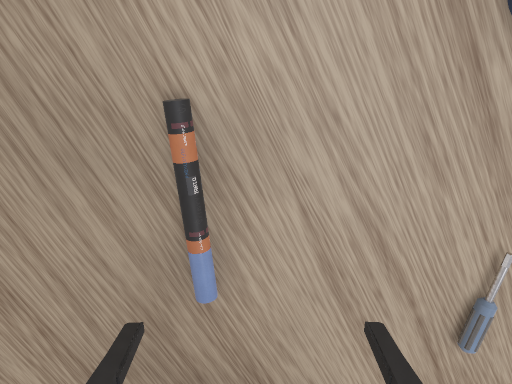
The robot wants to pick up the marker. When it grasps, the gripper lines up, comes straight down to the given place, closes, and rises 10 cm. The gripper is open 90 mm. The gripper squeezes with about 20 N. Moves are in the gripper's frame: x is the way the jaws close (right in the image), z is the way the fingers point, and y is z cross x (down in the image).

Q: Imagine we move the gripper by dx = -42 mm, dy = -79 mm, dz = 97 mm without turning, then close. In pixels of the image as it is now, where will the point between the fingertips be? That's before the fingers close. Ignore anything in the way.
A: [184, 104]

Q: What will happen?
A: It's held firmly, and lifts cleanly.

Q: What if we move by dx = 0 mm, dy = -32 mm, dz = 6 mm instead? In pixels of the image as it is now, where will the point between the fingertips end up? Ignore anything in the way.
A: [254, 250]

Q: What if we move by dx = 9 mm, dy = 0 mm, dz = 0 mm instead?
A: [275, 326]

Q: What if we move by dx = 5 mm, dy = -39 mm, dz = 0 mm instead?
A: [267, 241]

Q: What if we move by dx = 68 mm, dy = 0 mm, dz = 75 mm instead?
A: [364, 239]

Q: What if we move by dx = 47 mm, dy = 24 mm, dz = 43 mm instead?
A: [340, 305]
